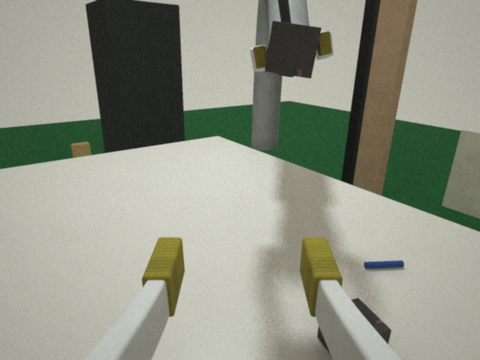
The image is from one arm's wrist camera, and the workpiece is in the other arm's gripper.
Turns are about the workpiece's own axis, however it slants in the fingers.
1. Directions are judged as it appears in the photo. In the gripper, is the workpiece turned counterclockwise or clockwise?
Clockwise
